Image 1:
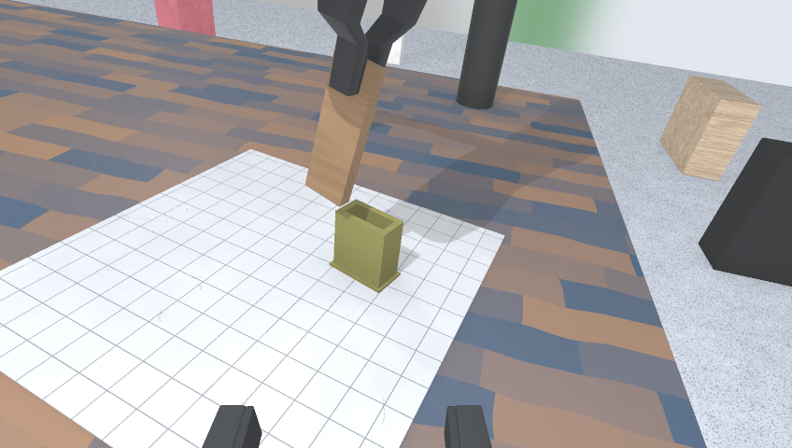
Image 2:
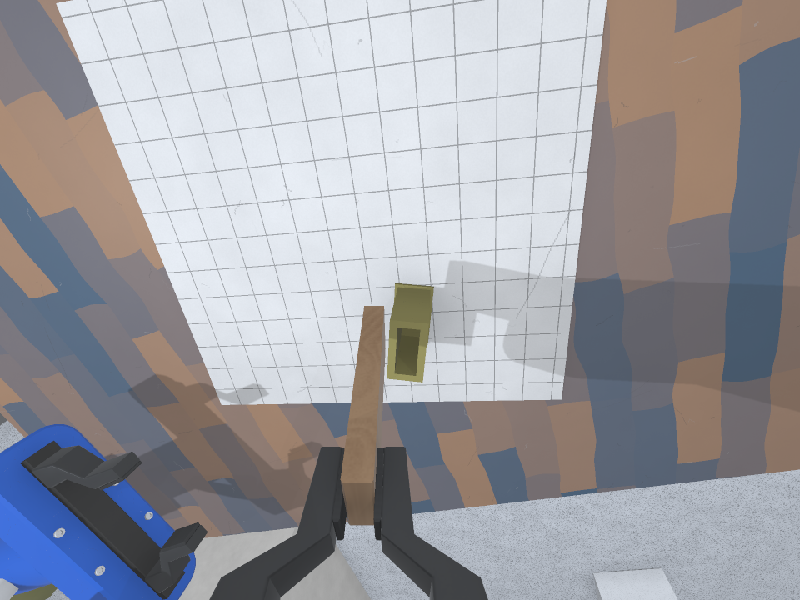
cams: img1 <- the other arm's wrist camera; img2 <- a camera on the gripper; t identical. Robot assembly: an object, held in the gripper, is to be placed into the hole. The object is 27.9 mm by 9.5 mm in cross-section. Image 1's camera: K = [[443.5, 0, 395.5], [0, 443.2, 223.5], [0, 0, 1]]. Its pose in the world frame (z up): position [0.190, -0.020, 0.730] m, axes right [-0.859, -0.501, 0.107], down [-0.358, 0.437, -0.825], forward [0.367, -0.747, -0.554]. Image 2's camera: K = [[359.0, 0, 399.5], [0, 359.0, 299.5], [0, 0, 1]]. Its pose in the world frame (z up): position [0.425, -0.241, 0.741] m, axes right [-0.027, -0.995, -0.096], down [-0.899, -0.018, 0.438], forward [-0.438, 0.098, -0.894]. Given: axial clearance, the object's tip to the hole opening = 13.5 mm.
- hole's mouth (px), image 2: (407, 352)
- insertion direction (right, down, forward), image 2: [0.10, -0.44, 0.89]
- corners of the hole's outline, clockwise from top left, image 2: (397, 327), (420, 329), (416, 375), (394, 373)
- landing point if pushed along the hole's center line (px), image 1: (326, 212)
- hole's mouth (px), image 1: (369, 216)
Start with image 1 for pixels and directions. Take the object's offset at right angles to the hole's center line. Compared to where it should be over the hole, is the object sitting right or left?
left
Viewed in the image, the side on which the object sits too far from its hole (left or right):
Left
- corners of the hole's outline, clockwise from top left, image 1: (344, 210), (356, 203), (394, 221), (383, 229)
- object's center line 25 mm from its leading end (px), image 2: (372, 363)
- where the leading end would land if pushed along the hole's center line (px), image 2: (379, 314)
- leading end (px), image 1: (326, 194)
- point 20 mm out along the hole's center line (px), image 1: (371, 189)
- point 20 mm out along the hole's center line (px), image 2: (403, 374)
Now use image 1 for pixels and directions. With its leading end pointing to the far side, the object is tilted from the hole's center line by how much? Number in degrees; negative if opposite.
0.9
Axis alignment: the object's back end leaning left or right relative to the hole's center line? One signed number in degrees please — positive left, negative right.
-10.7
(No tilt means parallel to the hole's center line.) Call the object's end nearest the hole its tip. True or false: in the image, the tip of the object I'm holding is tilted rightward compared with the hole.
False
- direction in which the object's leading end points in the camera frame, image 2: [0.00, -0.58, 0.82]
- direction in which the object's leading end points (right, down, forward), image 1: [-0.29, 0.79, 0.54]
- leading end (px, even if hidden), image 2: (375, 327)
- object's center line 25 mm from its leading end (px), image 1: (335, 159)
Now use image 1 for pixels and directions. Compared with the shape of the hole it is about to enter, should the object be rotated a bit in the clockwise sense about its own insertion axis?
Yes
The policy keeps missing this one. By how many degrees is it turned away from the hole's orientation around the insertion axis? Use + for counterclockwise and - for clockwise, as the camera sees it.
2.7°
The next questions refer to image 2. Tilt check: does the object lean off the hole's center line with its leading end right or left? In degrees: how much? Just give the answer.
7.1° left
